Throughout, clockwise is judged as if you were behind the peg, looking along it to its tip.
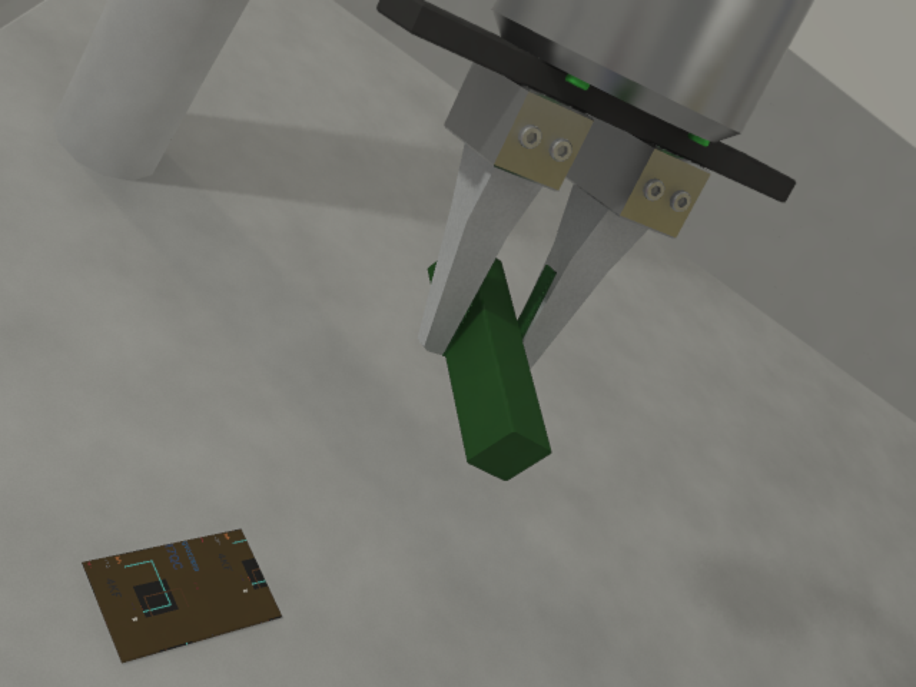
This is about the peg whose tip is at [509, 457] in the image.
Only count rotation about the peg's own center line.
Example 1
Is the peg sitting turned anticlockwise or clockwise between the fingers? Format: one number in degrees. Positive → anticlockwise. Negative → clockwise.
14

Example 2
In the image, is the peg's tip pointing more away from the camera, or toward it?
Toward
